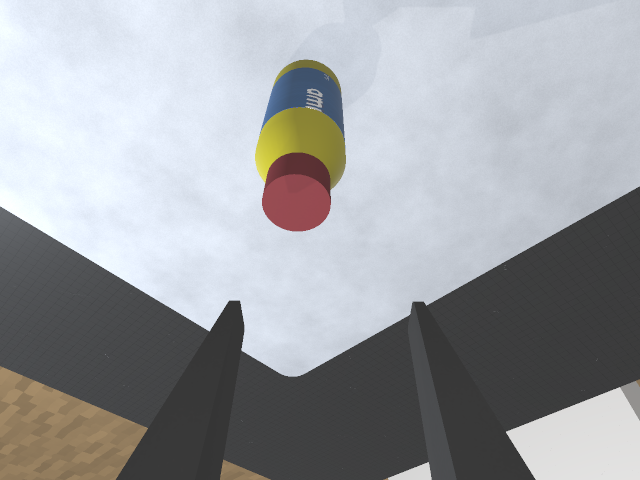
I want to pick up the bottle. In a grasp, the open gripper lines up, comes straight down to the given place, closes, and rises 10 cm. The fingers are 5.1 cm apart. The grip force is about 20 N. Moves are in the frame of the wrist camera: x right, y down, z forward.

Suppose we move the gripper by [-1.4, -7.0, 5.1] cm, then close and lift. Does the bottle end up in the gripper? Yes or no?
No

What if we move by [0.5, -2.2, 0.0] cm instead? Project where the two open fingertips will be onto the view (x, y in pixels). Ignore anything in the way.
[259, 240] and [426, 240]

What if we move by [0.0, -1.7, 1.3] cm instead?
[249, 256] and [402, 256]

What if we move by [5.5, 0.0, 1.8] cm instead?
[409, 304] and [557, 305]

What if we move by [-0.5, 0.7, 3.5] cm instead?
[245, 317] and [377, 318]

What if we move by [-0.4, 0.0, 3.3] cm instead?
[246, 298] and [380, 299]

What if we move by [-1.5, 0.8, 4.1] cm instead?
[221, 316] and [349, 317]

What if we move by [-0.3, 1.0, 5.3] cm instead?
[257, 315] and [377, 316]
